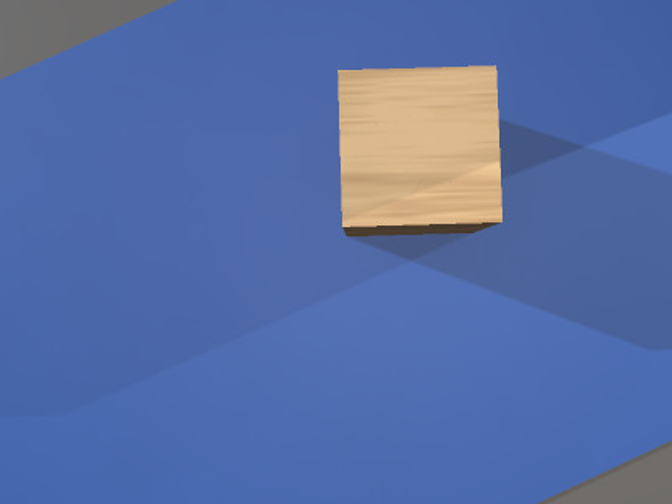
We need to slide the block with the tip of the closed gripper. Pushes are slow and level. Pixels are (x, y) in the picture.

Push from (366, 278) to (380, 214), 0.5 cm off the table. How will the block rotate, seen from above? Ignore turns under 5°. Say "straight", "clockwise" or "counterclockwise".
clockwise
